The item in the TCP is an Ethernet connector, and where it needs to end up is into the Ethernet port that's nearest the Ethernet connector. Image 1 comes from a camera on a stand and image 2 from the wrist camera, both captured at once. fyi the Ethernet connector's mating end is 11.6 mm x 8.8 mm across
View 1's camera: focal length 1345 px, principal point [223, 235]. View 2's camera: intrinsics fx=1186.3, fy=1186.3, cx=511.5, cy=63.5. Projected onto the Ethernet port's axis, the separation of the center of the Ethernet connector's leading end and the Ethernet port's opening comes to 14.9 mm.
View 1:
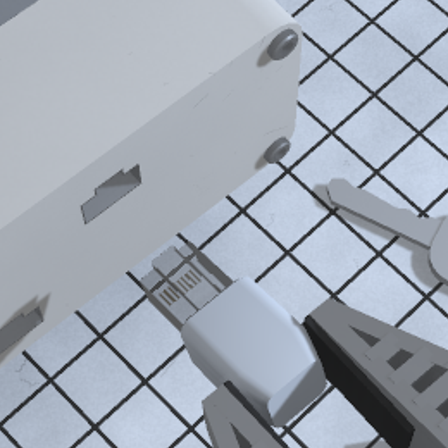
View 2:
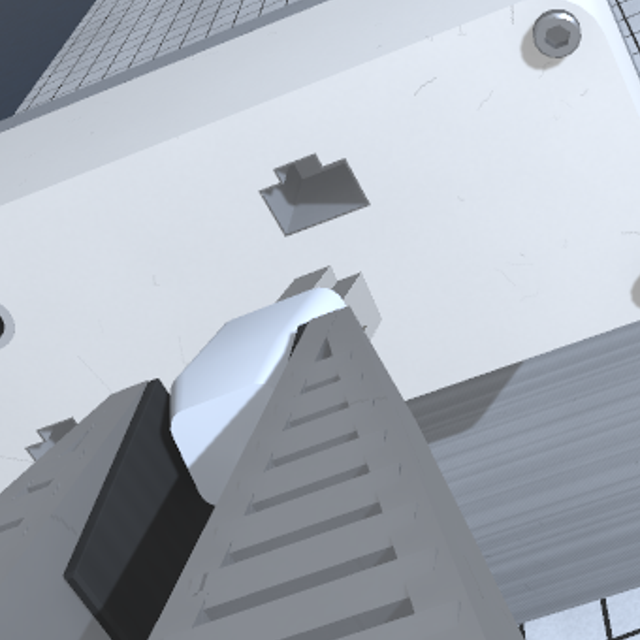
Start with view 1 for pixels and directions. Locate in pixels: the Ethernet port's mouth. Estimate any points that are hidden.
[111, 194]

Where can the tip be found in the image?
[168, 270]

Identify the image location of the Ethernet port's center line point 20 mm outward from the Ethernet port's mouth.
[183, 274]

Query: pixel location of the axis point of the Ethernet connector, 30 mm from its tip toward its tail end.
[274, 372]

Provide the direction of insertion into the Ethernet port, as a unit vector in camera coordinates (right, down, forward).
[-0.64, -0.70, 0.32]

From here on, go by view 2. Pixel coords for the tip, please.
[330, 310]

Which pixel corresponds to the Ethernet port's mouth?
[314, 198]

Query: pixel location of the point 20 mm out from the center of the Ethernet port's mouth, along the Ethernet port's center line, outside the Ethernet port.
[291, 284]

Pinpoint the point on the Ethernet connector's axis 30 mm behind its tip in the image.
[258, 417]

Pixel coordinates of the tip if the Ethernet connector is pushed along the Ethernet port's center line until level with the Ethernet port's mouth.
[344, 245]

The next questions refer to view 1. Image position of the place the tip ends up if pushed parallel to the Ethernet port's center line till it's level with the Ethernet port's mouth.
[117, 212]

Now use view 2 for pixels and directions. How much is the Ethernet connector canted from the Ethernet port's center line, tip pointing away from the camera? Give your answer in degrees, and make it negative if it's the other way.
13

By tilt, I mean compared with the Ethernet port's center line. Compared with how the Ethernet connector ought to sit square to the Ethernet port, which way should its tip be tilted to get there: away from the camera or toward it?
Toward it

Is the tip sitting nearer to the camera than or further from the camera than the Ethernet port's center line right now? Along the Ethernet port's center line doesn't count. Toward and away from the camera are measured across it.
further
